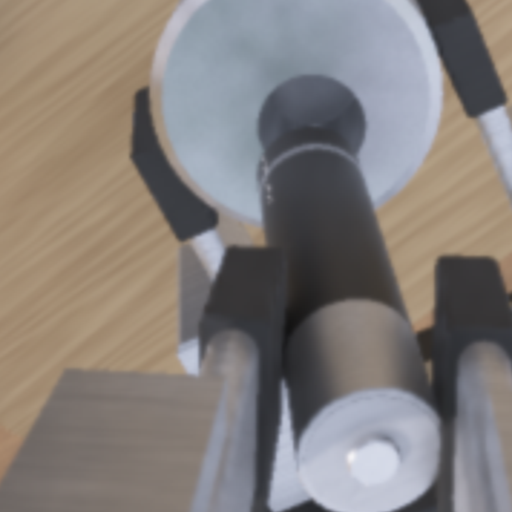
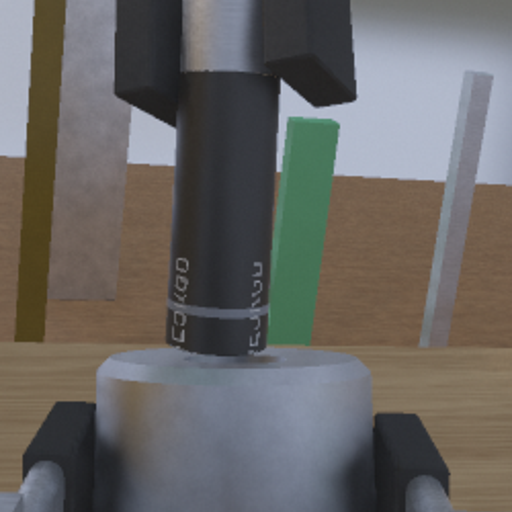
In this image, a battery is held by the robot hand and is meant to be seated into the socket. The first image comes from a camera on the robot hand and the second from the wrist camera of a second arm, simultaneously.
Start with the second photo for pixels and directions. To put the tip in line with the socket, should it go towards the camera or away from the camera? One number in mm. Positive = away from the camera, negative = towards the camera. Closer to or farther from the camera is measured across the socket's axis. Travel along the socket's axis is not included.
+6.3
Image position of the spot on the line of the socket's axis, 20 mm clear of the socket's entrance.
(234, 250)
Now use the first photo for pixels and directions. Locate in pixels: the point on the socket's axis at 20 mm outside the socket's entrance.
(312, 171)
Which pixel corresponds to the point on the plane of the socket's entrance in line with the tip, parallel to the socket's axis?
(308, 165)
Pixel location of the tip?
(308, 172)
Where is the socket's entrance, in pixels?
(311, 126)
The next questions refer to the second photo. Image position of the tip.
(215, 344)
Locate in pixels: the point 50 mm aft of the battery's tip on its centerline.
(230, 66)
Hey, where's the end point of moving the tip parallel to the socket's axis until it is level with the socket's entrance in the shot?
(215, 361)
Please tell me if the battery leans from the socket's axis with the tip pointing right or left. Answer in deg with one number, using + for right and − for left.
-3
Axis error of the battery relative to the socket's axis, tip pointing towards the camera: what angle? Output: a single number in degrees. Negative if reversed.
-10
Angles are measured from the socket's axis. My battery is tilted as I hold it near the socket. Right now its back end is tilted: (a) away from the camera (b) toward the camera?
b
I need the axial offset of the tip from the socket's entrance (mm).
3.1 mm
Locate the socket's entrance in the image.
(235, 358)
